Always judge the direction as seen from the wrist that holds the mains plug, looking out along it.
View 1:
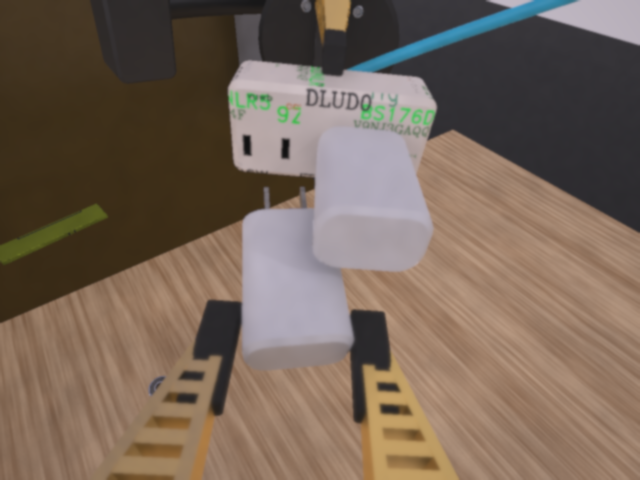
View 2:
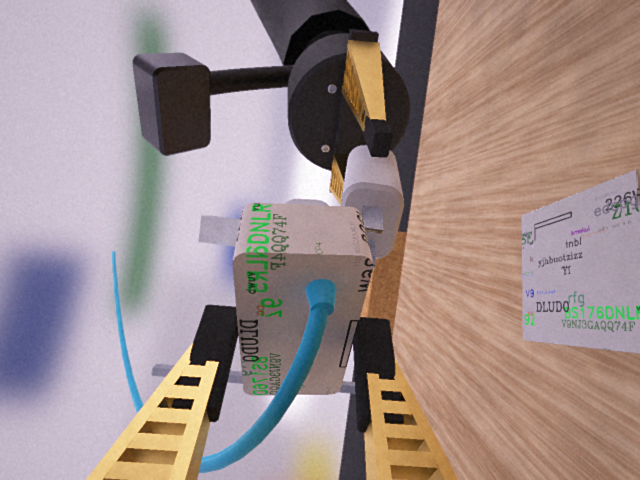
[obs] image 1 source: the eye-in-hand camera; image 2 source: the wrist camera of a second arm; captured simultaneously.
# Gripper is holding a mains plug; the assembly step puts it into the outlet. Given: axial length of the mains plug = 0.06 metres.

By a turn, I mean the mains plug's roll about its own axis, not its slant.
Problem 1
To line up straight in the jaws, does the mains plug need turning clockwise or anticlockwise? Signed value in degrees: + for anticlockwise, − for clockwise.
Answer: 1
